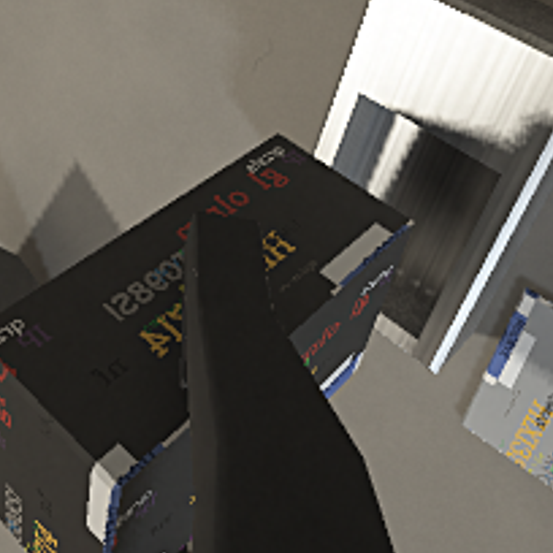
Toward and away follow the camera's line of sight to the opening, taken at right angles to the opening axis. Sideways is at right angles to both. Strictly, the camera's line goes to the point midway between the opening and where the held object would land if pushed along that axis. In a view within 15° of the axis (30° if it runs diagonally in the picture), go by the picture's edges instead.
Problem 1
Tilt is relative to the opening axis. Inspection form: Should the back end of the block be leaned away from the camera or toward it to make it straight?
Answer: The back end should be leaned 8° toward the camera.

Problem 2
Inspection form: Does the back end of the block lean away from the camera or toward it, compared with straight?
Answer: The back end leans 8° away from the camera.

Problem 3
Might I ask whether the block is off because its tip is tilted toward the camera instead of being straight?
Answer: Yes

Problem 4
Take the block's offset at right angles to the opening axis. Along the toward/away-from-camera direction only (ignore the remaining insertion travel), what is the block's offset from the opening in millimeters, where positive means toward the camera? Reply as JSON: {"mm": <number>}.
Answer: {"mm": -5.7}

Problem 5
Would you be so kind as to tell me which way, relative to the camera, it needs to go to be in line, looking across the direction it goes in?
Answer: Toward the camera

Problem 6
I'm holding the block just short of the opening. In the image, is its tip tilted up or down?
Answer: Up

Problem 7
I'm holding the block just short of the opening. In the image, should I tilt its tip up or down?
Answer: Down

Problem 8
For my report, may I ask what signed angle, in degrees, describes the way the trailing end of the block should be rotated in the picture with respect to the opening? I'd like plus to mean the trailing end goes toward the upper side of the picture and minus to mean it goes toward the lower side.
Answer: +3°
